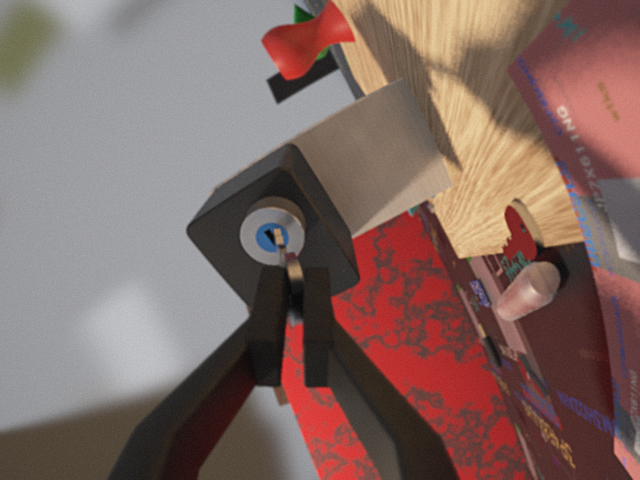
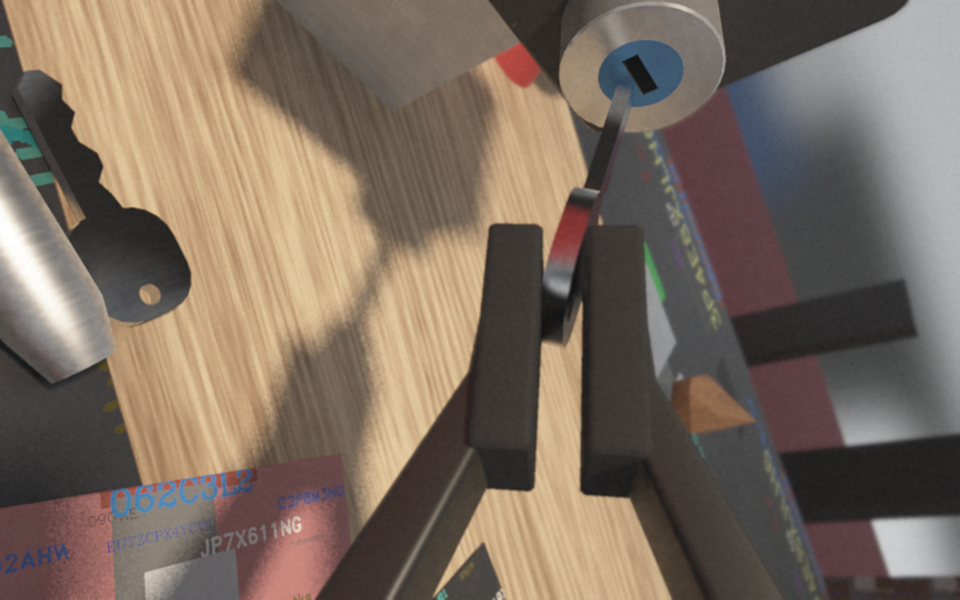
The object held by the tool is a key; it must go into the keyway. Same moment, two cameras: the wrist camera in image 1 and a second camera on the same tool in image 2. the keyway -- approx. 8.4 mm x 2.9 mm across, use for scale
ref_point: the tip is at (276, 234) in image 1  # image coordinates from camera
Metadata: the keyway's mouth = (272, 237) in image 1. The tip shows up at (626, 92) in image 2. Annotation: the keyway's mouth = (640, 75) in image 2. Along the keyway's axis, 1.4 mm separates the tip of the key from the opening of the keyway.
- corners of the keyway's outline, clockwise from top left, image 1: (263, 231), (269, 228), (280, 243), (274, 247)
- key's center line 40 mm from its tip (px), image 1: (294, 293)
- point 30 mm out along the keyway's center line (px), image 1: (262, 279)
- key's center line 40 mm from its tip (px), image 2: (566, 282)
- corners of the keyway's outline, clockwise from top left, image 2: (621, 61), (637, 53), (658, 88), (642, 95)
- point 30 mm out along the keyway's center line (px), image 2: (647, 216)
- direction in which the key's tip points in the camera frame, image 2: [0.32, -0.83, 0.46]
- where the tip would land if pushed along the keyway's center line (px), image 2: (626, 86)
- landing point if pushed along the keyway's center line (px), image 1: (276, 232)
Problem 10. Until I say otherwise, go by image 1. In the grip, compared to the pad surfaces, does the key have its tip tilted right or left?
left
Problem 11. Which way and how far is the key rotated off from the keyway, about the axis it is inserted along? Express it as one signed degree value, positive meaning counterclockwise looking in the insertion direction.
-31°
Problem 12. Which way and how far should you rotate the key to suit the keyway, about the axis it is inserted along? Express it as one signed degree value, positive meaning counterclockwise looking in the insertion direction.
+31°
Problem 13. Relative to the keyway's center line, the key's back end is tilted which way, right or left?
right
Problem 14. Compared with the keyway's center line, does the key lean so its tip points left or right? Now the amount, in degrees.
left, 13°
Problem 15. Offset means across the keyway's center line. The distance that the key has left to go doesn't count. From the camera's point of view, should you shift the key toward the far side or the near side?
The far side
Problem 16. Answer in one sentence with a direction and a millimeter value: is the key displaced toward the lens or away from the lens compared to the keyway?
It is displaced 2.9 mm toward the lens.
